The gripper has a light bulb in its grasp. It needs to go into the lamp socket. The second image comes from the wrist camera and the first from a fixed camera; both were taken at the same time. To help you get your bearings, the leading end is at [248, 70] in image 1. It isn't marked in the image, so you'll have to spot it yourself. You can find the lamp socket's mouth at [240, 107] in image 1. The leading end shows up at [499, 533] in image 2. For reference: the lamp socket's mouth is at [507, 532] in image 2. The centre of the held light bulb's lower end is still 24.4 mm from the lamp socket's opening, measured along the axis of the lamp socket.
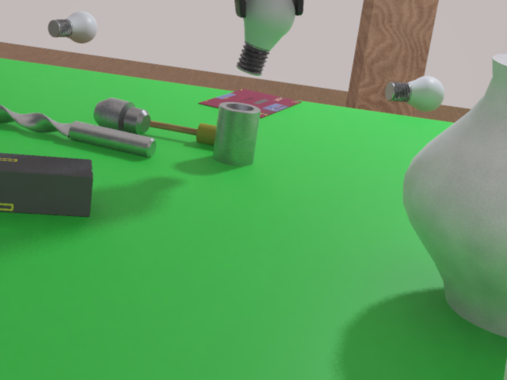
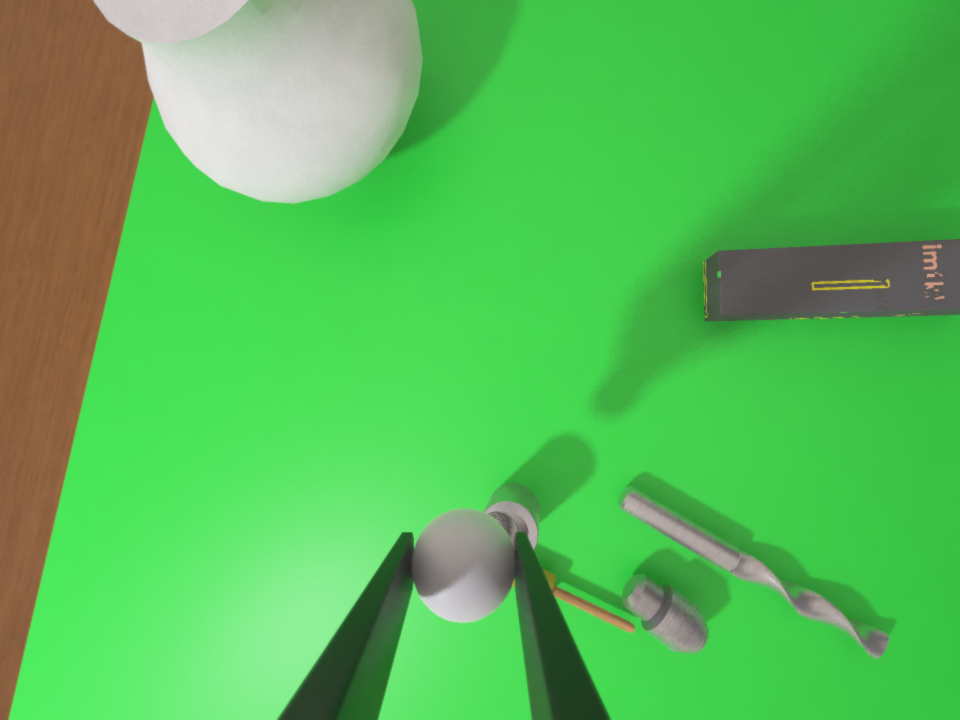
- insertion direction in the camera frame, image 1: [-0.13, 0.94, 0.30]
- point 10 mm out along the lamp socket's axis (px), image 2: [505, 540]
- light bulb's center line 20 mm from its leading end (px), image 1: [259, 39]
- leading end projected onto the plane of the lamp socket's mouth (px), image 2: [505, 513]

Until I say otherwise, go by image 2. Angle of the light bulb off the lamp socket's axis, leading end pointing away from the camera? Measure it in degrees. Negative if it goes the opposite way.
1

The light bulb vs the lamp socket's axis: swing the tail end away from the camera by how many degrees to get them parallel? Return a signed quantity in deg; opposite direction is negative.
1
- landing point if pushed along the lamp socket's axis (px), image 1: [243, 110]

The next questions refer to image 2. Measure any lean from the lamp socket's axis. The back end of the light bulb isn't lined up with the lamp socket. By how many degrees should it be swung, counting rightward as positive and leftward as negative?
+12°
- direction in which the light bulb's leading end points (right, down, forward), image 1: [-0.33, 0.89, 0.33]

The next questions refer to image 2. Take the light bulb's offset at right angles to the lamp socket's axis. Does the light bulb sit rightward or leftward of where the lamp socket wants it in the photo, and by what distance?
Leftward, 3.0 mm

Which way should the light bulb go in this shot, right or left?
It should go right.

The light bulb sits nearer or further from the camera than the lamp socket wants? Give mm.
Nearer, 7.2 mm.

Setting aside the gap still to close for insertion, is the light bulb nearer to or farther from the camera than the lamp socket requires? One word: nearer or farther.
nearer
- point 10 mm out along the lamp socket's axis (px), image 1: [242, 91]
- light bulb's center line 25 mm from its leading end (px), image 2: [476, 552]
